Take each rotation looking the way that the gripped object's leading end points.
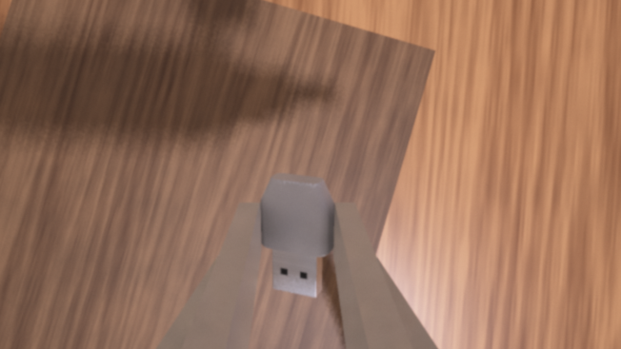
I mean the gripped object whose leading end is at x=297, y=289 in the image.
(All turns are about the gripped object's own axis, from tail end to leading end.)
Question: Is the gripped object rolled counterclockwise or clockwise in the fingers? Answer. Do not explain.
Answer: Clockwise

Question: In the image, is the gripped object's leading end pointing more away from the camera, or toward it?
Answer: Away
